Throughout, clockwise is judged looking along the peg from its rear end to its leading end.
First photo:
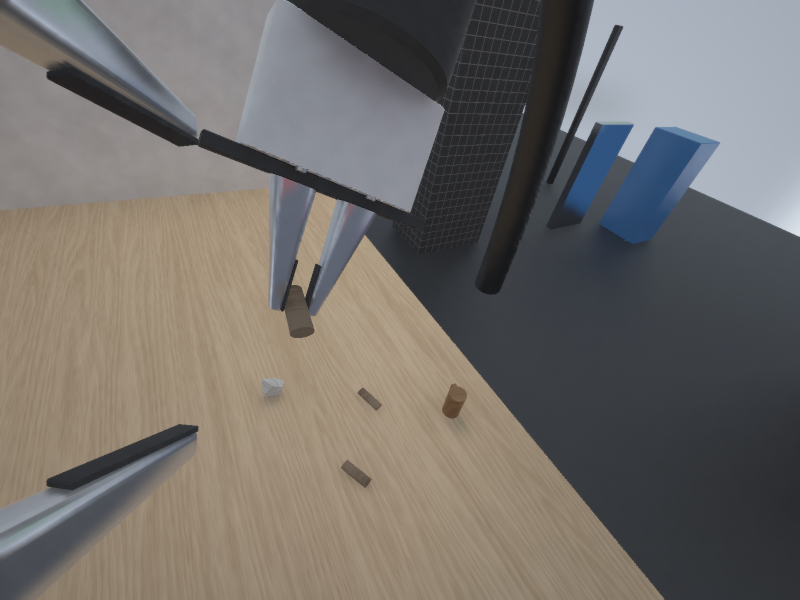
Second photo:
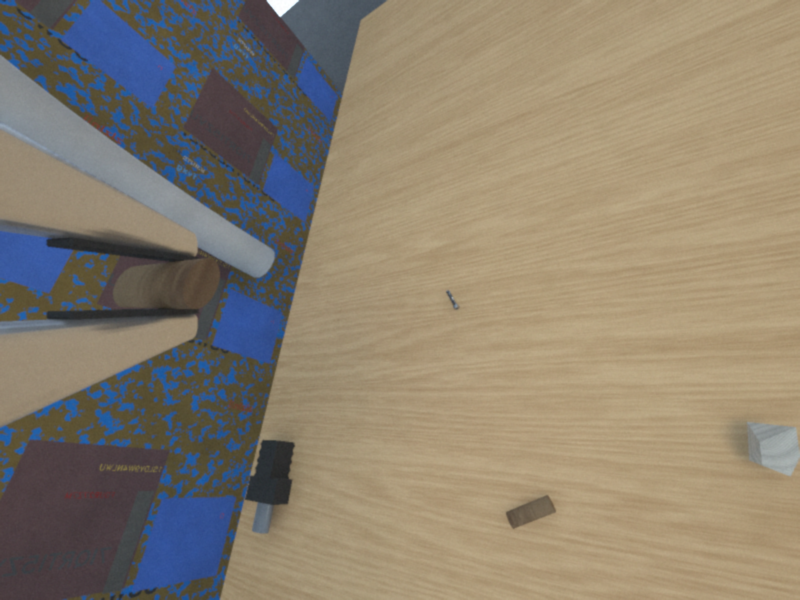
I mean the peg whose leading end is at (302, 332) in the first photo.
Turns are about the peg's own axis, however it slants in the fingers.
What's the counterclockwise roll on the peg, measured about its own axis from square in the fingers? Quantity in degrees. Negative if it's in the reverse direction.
-23

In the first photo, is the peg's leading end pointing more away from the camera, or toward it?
Toward
